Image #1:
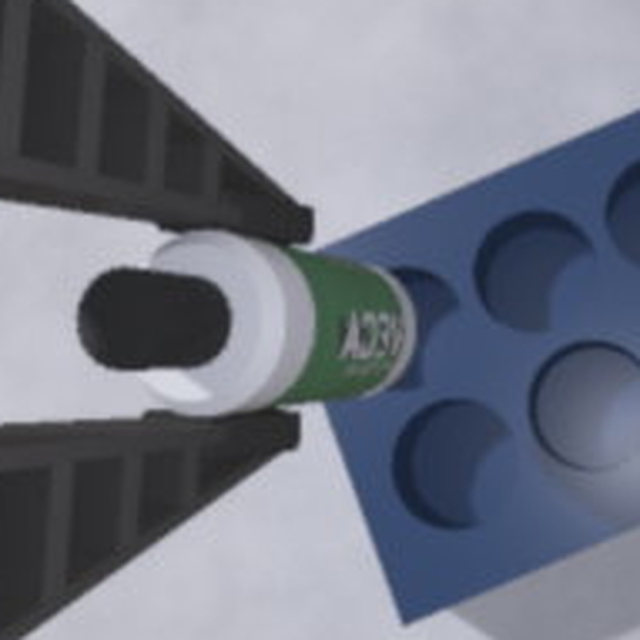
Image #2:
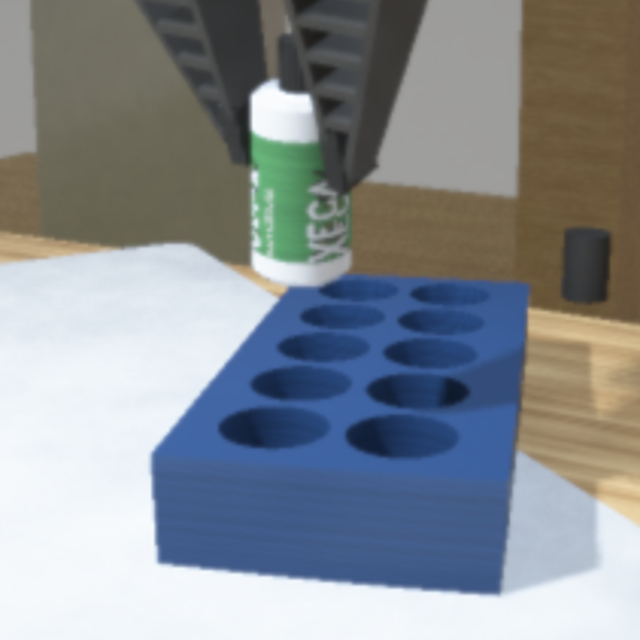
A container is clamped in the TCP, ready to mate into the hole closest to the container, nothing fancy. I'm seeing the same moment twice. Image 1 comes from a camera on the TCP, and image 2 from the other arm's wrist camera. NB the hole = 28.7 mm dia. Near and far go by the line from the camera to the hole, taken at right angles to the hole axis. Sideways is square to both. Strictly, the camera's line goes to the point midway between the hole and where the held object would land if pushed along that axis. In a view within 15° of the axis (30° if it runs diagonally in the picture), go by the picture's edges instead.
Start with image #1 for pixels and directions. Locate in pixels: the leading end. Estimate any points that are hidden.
[358, 330]

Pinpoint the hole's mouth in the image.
[402, 327]

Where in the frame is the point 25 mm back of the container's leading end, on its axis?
[280, 326]

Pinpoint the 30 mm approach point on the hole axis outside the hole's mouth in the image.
[359, 305]

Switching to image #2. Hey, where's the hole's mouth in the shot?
[274, 426]

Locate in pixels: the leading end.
[301, 269]

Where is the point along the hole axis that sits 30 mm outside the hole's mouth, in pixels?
[272, 313]

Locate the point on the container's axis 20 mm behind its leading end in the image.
[302, 192]

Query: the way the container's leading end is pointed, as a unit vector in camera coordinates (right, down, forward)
[-0.01, 0.88, 0.47]

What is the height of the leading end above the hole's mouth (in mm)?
41

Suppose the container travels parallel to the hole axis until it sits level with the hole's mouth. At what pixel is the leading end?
[303, 427]

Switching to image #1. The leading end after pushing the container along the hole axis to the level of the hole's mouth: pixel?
[418, 355]

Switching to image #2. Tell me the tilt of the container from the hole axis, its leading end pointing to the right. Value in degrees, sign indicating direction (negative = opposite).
-1

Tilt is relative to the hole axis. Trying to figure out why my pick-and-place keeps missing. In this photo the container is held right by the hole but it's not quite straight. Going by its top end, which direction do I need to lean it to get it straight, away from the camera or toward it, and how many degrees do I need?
Away from the camera, 10°

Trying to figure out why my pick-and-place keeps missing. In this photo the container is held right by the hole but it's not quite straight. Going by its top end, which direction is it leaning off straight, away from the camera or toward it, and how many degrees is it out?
Toward the camera, 10°

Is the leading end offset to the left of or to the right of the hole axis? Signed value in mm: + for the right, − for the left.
7

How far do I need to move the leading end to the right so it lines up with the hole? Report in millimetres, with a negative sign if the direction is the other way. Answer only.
-7
